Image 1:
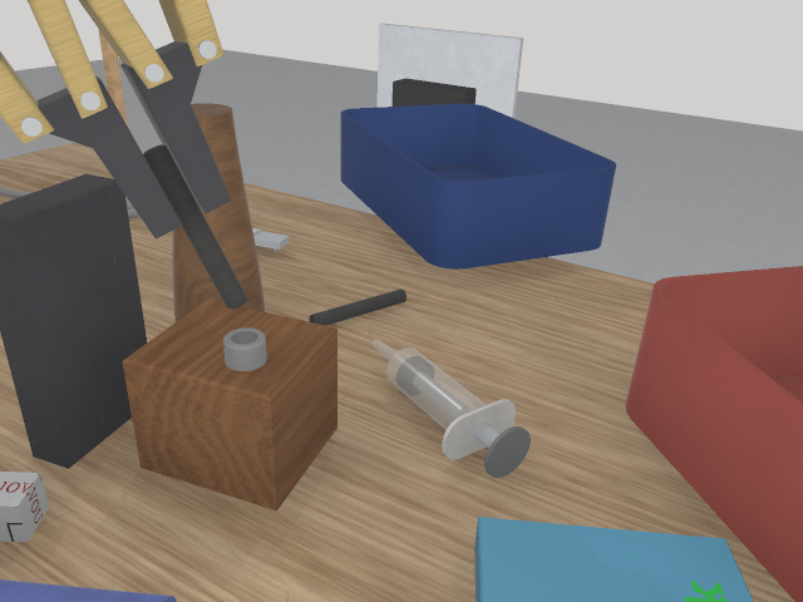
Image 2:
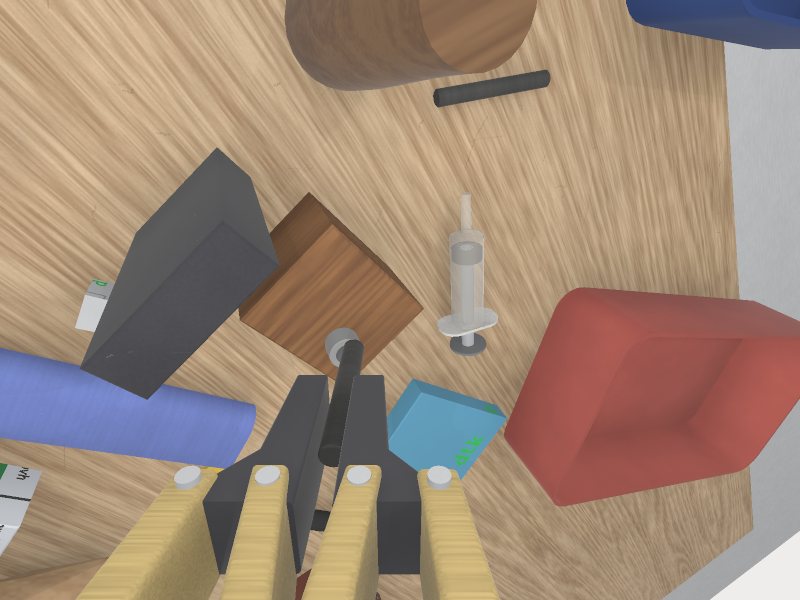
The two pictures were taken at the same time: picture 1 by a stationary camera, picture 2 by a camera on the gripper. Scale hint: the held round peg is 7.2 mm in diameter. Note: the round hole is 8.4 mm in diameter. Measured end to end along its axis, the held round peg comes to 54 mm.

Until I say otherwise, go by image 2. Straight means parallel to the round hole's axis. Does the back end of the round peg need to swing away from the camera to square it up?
Yes

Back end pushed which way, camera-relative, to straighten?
Away from the camera.

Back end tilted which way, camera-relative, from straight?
Toward the camera.

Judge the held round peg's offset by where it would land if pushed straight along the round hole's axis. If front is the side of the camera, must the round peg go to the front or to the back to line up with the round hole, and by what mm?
To the back, 7.5 mm.

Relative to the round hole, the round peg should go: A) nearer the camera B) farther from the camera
B

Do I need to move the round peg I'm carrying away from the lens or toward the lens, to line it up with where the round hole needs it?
I need to move it away from the lens.

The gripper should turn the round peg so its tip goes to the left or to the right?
So the tip goes to the left.

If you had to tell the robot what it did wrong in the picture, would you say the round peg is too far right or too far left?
I'd say it's too far right.

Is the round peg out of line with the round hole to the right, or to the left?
right

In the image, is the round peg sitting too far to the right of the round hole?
Yes
